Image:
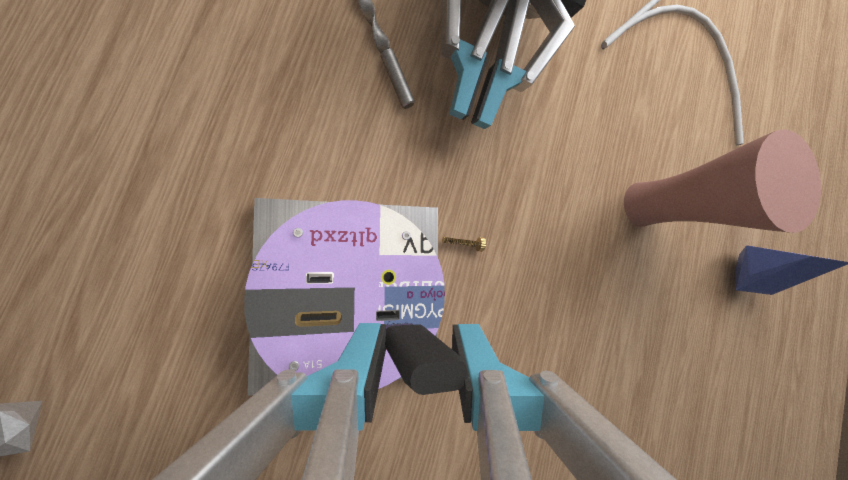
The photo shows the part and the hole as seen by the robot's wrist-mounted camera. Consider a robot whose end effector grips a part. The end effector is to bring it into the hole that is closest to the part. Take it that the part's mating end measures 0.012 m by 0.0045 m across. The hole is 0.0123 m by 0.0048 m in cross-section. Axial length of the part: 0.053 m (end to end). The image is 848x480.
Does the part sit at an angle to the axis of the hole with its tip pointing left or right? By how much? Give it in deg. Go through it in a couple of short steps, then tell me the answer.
Tip at [398, 328]
50 mm back along its center line: [435, 372]
If it were straight, that would be at [433, 372]
The difference has a component of 2.0 px right
At about 3.44 px/mm, that's 2.0 / 3.44 = 0.6 mm
Its back end leans asin(0.6 / 50) = 1° that way, so its tip points left
Answer: 1° left
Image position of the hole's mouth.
[388, 315]
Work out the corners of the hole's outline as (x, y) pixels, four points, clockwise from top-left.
[376, 311], [399, 310], [399, 319], [376, 320]
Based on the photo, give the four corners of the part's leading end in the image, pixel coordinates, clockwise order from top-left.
[385, 324], [412, 323], [412, 333], [385, 335]
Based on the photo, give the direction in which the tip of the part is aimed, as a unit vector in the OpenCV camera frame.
[-0.29, 0.04, 0.96]
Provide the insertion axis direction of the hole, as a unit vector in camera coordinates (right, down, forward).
[-0.28, 0.04, 0.96]
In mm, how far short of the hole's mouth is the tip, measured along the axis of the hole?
Can't tell exactly from nearly end-on: probably 26 to 44 mm. A side view would help.
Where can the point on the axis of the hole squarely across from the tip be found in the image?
[398, 328]
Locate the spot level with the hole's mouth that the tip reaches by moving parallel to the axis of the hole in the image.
[388, 315]
